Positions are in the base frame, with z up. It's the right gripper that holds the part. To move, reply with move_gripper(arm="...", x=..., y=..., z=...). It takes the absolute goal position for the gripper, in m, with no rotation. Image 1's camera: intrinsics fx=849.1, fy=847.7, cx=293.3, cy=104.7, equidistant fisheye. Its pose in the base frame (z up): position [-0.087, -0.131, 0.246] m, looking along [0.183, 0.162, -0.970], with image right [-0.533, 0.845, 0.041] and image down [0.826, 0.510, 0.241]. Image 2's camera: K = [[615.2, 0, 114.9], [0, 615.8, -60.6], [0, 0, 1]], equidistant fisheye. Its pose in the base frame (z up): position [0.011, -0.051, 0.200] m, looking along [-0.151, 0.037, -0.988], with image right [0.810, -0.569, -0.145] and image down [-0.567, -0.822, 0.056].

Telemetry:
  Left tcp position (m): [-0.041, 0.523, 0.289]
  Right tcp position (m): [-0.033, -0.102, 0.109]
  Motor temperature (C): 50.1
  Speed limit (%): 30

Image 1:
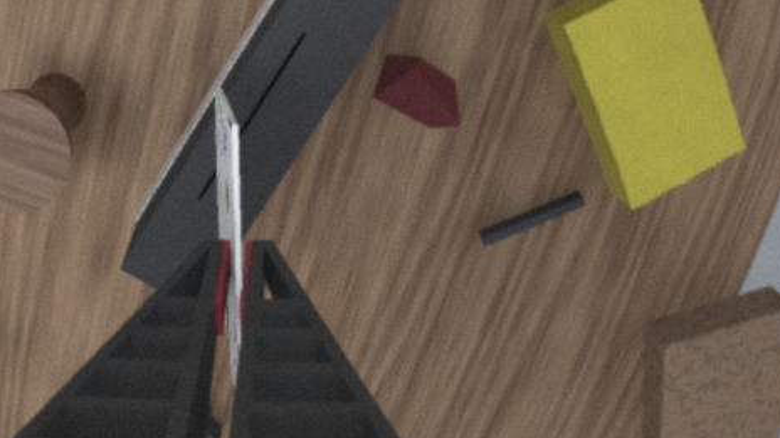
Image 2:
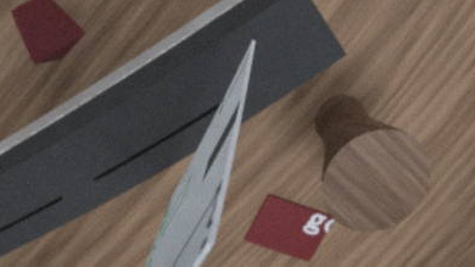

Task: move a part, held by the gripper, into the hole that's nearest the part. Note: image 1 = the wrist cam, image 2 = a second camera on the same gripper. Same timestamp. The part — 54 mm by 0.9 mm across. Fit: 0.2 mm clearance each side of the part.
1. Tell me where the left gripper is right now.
[-0.041, 0.523, 0.289]

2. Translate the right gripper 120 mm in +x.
move_gripper(arm="right", x=0.087, y=-0.102, z=0.109)

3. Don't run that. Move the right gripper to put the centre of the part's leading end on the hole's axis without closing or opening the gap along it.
move_gripper(arm="right", x=-0.049, y=-0.103, z=0.109)
